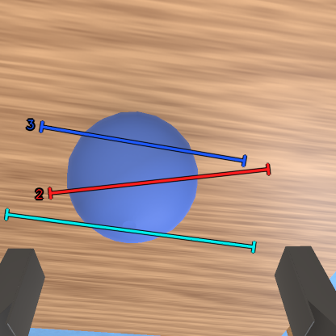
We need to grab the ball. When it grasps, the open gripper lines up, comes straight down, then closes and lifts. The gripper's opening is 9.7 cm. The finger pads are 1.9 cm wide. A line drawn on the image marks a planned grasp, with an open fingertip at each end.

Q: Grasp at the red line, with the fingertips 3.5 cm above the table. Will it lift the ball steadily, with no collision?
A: Yes.
